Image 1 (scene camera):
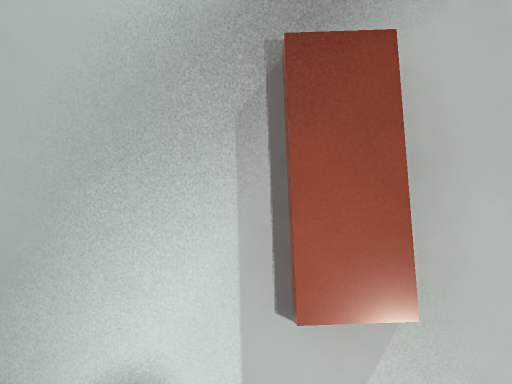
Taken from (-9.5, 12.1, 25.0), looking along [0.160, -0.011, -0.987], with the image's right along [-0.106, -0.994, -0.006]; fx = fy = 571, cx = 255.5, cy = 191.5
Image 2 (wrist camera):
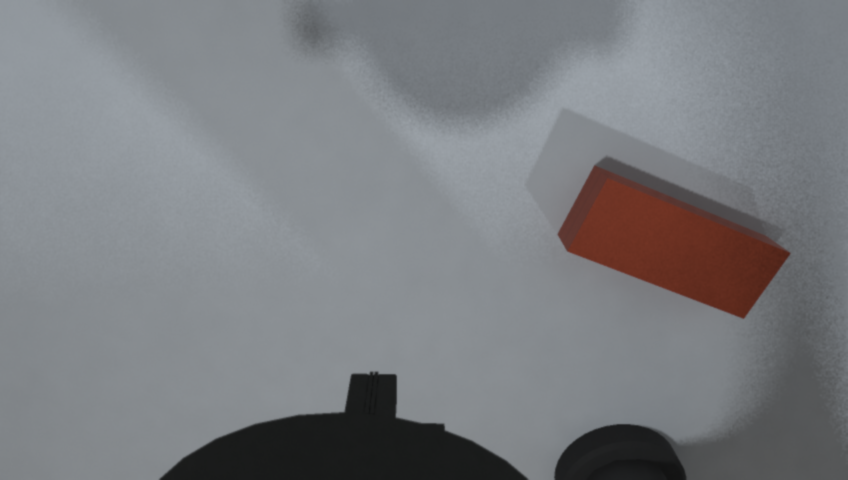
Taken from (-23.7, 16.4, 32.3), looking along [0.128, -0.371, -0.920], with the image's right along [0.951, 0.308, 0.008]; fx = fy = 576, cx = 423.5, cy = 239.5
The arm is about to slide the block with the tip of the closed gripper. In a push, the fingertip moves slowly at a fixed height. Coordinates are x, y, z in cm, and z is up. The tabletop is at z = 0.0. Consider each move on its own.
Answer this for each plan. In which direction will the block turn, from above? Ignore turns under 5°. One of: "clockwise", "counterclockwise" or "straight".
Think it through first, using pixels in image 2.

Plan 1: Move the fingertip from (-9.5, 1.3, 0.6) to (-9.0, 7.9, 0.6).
Center of mass: (670, 243)
Path: (559, 314) to (610, 225)
Looking along the push, its line passes 3.5 cm left of the center of mass.
Pushing on the left turns it clockwise.
Answer: clockwise

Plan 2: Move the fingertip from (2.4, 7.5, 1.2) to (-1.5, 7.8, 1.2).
Center of mass: (670, 243)
Path: (780, 286) to (727, 265)
The line of the push goes through the center of mass.
That leaves almost no lever to turn it.
Answer: straight

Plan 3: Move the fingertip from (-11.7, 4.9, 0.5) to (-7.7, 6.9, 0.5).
Center of mass: (670, 243)
Path: (548, 255) to (622, 245)
The line of the push goes through the center of mass.
The fingertip meets that side 59° from head-on, so it slides along it, and the force ends up left of the center of mass.
That turns it clockwise.
Answer: clockwise
